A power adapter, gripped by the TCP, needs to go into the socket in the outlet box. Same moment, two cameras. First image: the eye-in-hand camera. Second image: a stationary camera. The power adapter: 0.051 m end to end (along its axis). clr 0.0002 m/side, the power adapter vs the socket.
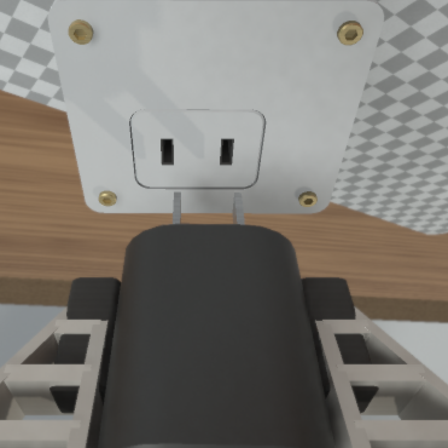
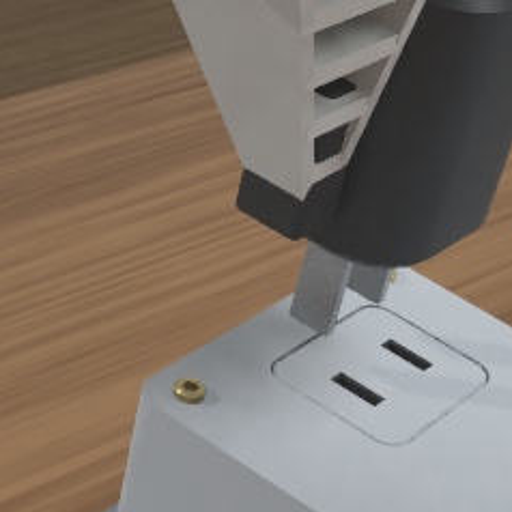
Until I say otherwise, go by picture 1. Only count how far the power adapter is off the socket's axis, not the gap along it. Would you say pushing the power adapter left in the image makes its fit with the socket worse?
No

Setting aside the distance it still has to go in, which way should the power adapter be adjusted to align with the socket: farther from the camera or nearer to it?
Nearer

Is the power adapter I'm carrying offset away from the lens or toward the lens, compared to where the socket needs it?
It's offset away from the lens.

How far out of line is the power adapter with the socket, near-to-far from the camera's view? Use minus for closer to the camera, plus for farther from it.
+8.5 mm
